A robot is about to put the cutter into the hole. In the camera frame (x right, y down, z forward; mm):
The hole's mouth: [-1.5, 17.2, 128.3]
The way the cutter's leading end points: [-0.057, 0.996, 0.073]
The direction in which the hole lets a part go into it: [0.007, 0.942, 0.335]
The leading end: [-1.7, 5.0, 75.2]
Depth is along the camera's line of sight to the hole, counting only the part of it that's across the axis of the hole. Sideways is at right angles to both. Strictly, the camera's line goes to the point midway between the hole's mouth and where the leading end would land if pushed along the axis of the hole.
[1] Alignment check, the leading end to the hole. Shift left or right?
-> Right
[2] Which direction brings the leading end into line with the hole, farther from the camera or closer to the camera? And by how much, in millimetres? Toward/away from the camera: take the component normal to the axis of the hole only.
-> Farther, 46 mm
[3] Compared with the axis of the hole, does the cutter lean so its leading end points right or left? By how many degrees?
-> Left, 4 degrees
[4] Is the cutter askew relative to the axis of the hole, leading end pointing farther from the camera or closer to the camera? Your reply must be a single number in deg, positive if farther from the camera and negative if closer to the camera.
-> -15
